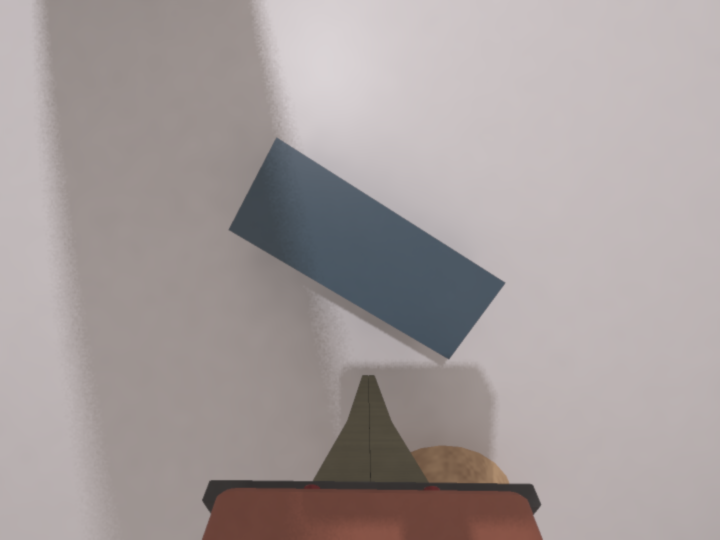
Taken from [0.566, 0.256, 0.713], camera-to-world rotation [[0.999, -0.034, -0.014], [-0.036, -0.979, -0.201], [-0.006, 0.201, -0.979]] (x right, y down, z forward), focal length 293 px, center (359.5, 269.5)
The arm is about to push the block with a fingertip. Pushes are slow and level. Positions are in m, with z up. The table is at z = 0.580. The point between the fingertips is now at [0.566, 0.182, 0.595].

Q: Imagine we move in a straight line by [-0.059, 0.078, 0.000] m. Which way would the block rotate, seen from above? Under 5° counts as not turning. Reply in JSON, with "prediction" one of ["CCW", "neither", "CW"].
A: {"prediction": "neither"}
